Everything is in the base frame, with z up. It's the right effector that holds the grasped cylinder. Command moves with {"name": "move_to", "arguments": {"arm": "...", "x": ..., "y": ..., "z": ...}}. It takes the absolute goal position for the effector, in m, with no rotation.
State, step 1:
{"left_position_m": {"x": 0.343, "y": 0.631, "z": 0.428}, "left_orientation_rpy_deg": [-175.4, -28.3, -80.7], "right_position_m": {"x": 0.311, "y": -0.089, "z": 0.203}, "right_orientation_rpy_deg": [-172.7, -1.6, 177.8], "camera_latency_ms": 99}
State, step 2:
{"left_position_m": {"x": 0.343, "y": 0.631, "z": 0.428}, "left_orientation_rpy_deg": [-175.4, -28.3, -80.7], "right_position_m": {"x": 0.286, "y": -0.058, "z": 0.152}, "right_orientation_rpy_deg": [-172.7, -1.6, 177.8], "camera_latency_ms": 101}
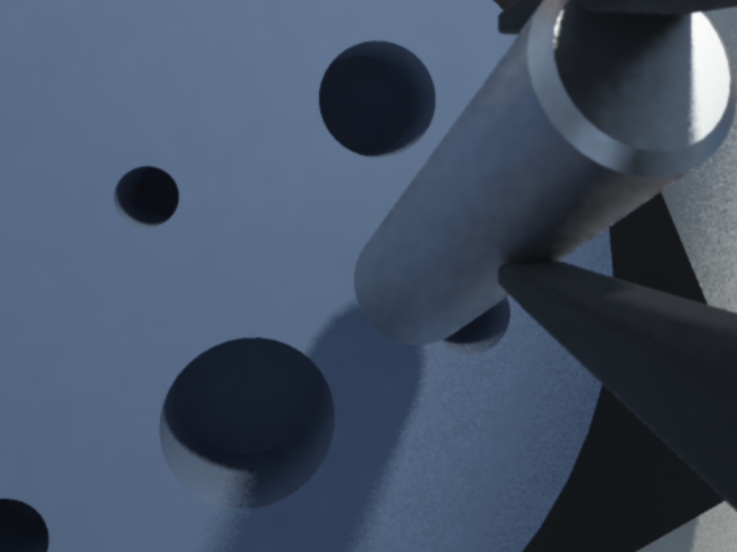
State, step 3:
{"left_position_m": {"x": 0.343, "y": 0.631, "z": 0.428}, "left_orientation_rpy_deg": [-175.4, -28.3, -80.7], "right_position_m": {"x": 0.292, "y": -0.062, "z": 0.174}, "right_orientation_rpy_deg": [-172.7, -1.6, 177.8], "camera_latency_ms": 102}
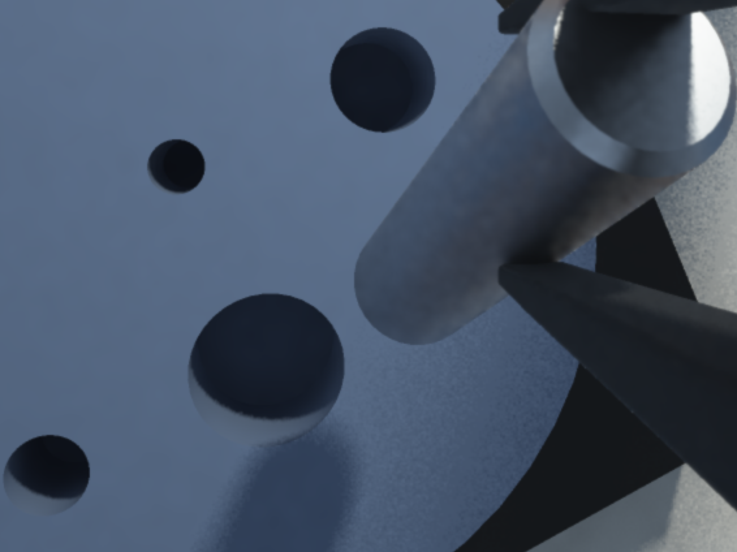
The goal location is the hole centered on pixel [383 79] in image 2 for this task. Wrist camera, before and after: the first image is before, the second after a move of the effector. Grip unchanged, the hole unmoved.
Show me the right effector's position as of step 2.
{"x": 0.286, "y": -0.058, "z": 0.152}
